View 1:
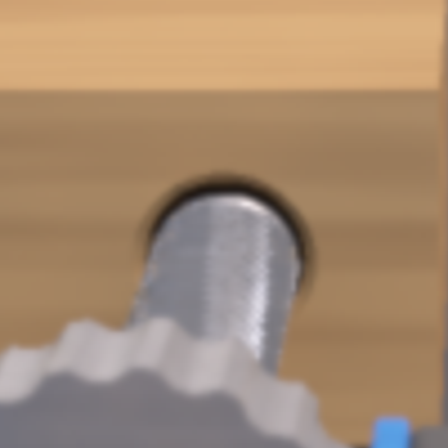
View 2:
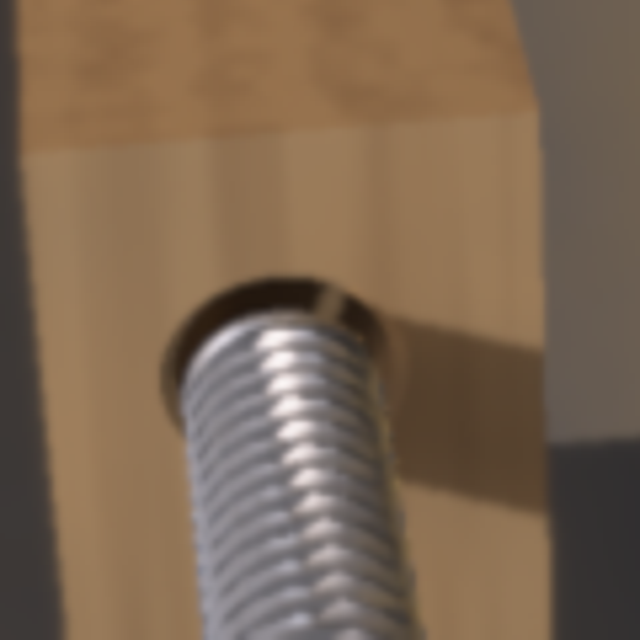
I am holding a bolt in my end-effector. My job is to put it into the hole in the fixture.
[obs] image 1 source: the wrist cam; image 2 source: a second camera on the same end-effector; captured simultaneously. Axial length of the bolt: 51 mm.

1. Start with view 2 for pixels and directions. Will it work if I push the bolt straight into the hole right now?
Yes. It's lined up and straight, so slide it straight in.
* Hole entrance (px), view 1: (223, 262)
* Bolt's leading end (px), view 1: (226, 264)
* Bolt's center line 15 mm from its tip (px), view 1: (201, 341)
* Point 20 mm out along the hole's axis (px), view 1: (190, 366)
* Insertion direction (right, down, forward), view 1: [0.00, -0.17, 0.99]
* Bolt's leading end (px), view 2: (281, 387)
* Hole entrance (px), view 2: (284, 375)
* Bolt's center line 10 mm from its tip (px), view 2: (300, 533)
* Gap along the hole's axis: 1 mm
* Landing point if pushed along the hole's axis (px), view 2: (279, 371)
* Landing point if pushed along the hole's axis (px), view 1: (228, 259)
